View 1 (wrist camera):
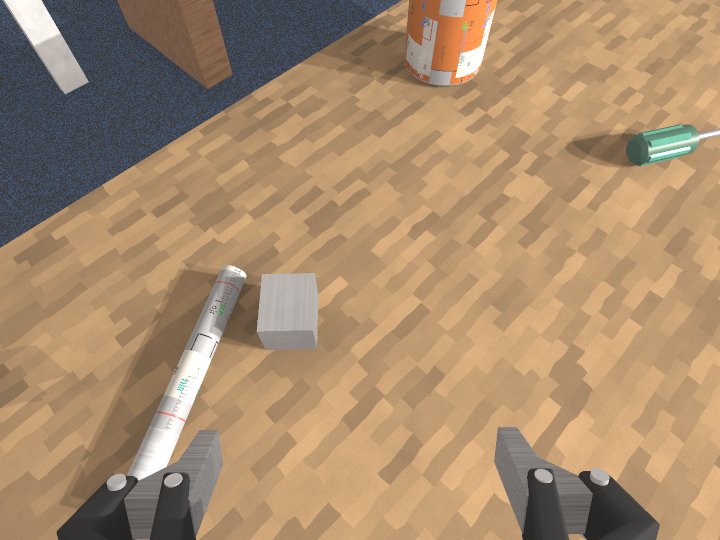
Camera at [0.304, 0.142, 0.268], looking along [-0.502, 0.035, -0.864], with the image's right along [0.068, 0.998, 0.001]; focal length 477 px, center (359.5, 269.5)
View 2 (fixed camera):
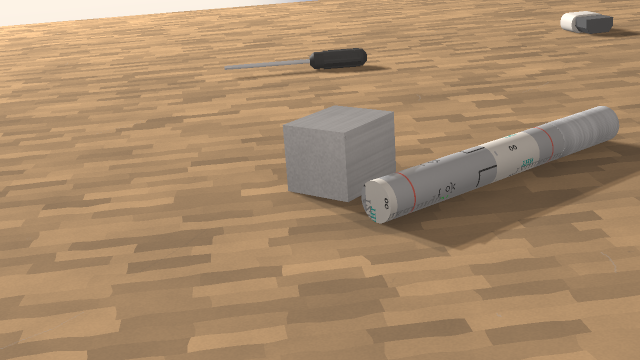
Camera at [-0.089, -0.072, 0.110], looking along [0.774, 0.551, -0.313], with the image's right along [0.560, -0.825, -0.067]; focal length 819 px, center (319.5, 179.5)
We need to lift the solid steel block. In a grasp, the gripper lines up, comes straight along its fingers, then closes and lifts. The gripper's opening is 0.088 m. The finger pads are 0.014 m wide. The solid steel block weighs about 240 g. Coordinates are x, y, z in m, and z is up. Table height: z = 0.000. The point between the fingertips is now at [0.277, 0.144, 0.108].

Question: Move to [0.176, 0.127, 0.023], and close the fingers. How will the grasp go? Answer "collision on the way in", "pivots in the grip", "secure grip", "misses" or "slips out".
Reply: secure grip

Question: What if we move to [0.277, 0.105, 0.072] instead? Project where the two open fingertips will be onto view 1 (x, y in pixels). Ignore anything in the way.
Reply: [142, 472] and [372, 469]

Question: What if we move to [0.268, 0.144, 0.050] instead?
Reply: [255, 451] and [458, 448]
